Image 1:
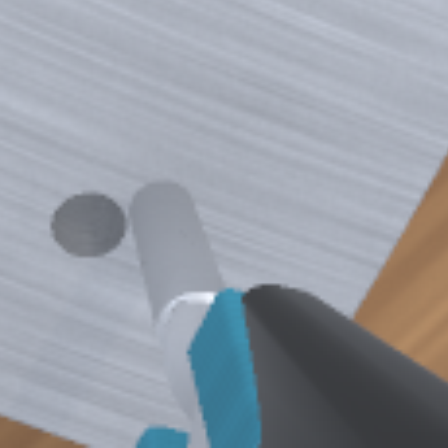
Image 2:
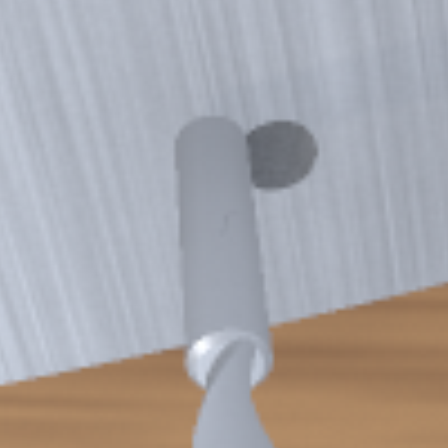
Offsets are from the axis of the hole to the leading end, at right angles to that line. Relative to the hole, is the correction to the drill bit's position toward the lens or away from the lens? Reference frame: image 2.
Away from the lens
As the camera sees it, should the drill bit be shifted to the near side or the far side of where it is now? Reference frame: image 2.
the far side
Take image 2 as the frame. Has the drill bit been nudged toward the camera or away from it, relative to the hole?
Toward it
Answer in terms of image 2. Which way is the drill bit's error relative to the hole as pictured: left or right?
Left
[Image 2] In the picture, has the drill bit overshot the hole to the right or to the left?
It has overshot to the left.
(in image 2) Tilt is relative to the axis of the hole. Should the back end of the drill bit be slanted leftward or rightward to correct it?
It should be slanted rightward.
